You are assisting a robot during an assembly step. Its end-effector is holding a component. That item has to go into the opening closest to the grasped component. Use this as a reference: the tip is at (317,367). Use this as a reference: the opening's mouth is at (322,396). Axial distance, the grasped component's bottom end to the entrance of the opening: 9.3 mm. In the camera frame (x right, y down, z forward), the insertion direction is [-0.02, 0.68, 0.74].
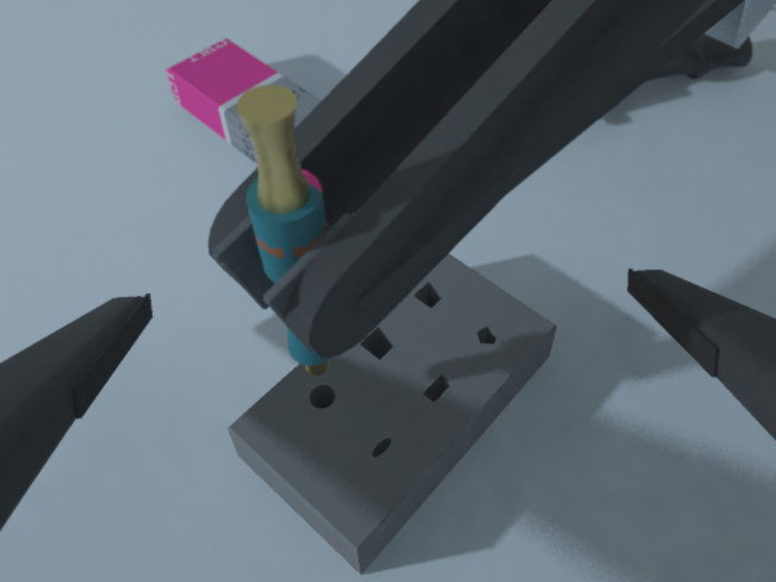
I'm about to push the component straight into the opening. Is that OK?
Yes. It's lined up and straight, so push it straight in.
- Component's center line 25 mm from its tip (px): (299,273)
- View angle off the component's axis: 31 deg
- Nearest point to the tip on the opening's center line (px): (317,368)
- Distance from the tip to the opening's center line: 0.2 mm
